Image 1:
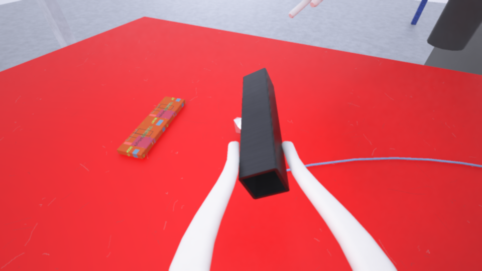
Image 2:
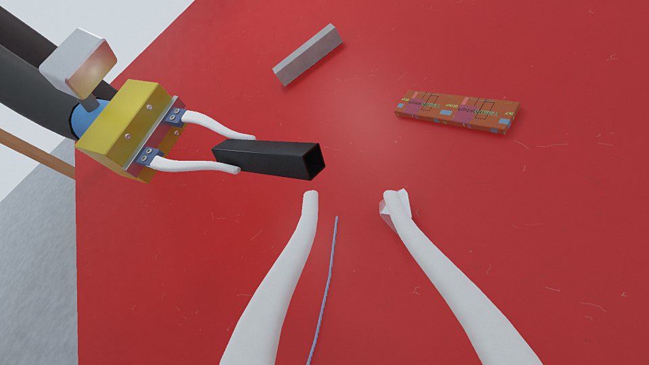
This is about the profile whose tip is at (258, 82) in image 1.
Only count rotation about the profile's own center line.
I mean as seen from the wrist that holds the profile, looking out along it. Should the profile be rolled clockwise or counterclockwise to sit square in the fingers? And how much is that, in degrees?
Clockwise, 26°
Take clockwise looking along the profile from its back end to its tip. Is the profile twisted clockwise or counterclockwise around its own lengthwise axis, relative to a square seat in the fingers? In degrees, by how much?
Counterclockwise, 26°
